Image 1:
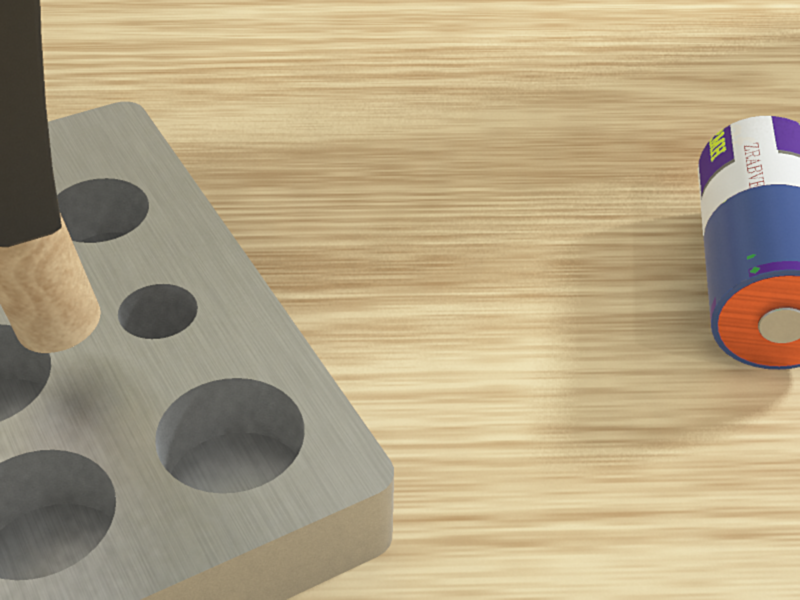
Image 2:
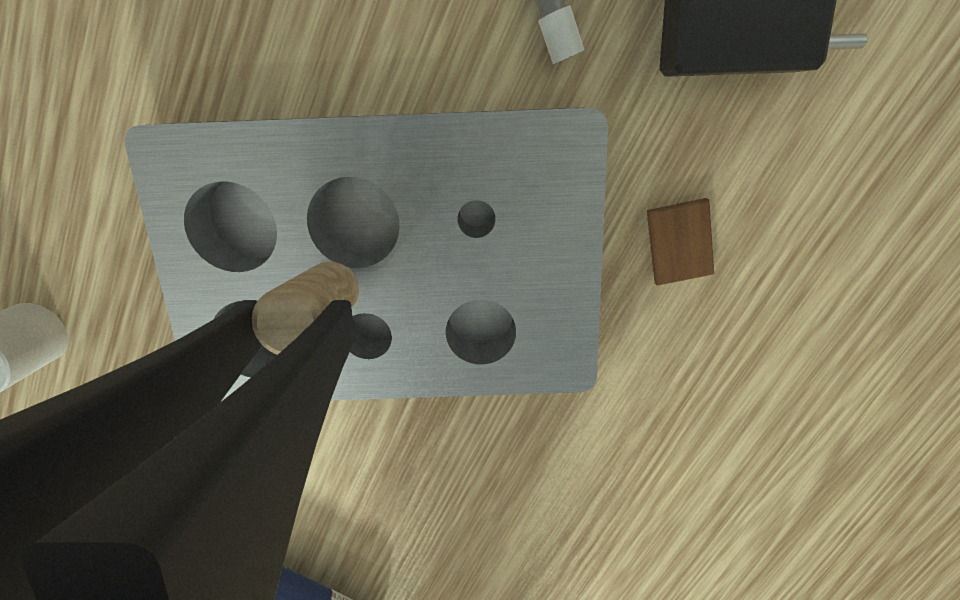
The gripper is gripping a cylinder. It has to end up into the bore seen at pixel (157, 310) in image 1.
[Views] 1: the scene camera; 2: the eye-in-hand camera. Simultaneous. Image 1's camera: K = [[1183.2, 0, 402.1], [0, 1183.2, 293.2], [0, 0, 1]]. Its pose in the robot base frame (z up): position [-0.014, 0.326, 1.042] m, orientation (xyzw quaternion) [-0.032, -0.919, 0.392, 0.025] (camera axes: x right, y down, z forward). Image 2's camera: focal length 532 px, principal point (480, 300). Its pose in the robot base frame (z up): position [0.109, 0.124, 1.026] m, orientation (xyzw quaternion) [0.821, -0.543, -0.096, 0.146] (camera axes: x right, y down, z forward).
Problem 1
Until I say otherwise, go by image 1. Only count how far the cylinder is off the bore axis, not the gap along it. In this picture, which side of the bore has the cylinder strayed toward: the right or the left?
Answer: It has strayed toward the left.

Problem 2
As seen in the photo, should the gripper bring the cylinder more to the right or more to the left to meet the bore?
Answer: It should bring it more to the right.

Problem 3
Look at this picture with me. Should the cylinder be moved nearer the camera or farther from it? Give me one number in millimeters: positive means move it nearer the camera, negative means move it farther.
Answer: -10.6 mm

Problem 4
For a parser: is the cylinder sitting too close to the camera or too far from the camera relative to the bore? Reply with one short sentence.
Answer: It is too close to the camera.

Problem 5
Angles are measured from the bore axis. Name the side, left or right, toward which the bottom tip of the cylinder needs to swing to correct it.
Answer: left

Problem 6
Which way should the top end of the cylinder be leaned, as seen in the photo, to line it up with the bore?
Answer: Right

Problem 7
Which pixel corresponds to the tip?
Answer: (61, 327)

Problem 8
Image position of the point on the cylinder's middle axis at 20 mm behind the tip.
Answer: (30, 259)

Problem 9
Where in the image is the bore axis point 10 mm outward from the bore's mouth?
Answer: (152, 278)

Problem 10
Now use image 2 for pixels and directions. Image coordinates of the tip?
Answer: (332, 287)

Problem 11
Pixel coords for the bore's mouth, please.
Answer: (366, 336)

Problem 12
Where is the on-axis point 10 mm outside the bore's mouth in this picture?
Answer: (360, 348)

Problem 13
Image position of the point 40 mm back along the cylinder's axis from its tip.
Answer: (292, 319)

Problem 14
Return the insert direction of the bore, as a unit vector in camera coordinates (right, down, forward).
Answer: [0.00, -0.34, 0.94]

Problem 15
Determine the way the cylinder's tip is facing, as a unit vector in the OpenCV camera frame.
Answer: [-0.02, -0.22, 0.98]

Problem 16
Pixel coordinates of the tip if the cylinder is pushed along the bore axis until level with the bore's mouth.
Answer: (341, 277)

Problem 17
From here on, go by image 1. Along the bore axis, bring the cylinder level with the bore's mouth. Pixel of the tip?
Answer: (70, 363)
